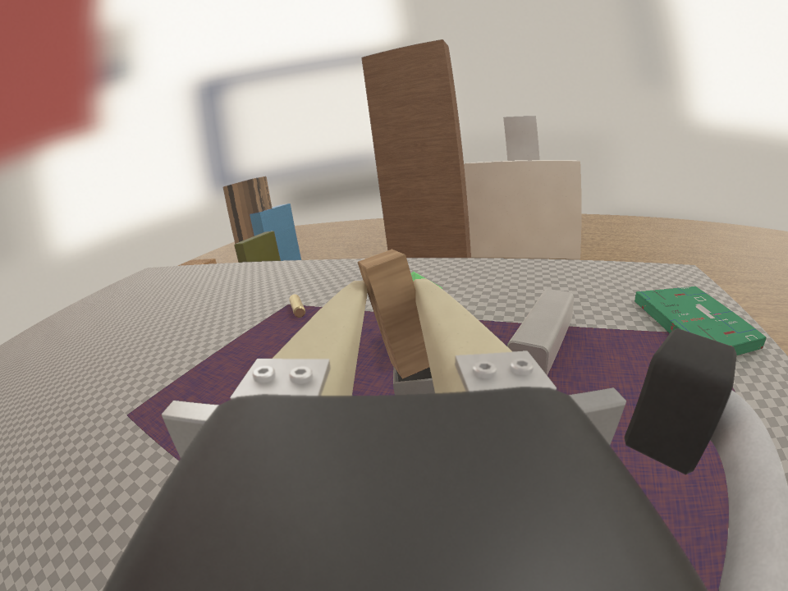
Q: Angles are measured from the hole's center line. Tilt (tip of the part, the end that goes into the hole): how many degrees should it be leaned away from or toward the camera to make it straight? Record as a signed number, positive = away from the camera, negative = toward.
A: 2°
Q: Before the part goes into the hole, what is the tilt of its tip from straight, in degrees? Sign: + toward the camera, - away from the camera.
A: +2°
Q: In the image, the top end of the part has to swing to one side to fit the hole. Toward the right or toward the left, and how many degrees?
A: Toward the right, 9°
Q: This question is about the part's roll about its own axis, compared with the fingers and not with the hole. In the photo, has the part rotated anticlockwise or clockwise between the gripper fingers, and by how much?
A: It has rotated 17° anticlockwise between the fingers.
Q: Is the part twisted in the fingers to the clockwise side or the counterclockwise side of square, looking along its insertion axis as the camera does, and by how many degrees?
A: the counterclockwise side, 17 degrees
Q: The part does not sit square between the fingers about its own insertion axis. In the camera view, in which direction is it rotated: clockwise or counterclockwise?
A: Counterclockwise
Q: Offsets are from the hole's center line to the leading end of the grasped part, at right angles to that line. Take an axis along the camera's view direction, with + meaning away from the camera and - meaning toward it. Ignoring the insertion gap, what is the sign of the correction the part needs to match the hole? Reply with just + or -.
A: +
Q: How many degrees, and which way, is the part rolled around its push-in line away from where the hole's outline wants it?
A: 20° counterclockwise.
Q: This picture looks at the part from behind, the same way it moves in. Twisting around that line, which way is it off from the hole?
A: Counterclockwise.
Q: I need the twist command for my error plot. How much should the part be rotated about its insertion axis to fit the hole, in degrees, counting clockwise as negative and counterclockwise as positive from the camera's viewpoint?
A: -20°
